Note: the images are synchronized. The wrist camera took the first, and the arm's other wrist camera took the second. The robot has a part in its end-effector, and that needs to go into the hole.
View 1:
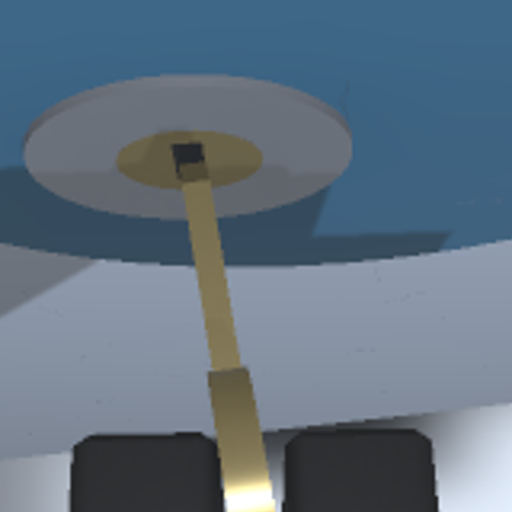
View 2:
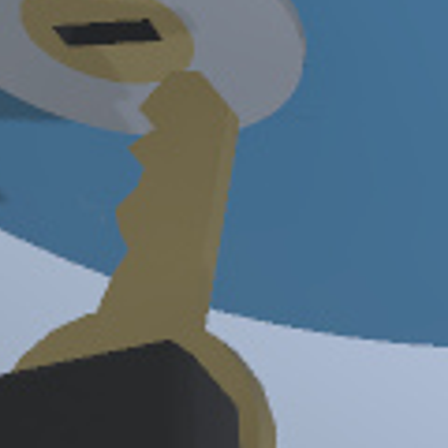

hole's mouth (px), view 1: [189, 161]
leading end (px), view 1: [193, 168]
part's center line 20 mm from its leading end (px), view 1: [228, 383]
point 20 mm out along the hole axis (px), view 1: [196, 361]
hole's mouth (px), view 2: [106, 33]
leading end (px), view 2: [190, 78]
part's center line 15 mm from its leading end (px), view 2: [157, 262]
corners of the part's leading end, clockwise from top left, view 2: [169, 71], [199, 70], [211, 84], [181, 85]
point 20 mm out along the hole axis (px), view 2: [44, 256]
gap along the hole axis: 4 mm
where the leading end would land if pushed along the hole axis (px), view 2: [201, 32]
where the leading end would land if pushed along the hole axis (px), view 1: [191, 125]
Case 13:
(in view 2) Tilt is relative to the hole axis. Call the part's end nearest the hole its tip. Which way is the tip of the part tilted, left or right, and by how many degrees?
Left, 4 degrees
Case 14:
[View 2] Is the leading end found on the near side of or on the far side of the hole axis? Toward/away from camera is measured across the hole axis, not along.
near side
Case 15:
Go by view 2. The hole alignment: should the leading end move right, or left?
left
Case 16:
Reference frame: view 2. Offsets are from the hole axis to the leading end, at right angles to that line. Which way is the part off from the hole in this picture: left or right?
right
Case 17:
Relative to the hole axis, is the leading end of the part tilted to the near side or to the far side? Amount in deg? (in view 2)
6 deg to the near side
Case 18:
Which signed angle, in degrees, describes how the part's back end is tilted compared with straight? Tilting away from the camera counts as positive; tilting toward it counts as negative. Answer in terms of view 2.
+6°
